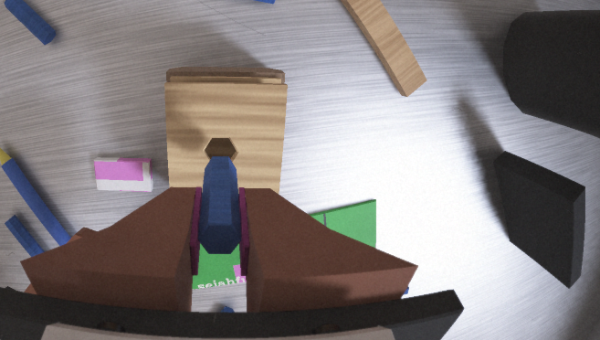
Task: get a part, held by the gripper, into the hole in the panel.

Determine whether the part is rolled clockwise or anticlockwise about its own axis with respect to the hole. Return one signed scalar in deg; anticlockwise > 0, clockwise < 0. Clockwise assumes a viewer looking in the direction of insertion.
0

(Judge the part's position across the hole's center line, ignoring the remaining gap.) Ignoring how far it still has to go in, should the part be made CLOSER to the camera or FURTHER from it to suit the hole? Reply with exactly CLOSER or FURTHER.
CLOSER

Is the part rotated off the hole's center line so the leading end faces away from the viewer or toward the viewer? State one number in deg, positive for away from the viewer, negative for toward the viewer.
0
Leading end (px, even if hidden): (220, 168)
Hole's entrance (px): (220, 152)
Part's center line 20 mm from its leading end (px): (220, 197)
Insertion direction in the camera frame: [0.00, -0.37, 0.93]
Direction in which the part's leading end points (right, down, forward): [0.00, -0.37, 0.93]
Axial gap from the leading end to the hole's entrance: 13 mm
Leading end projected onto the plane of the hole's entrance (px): (220, 153)
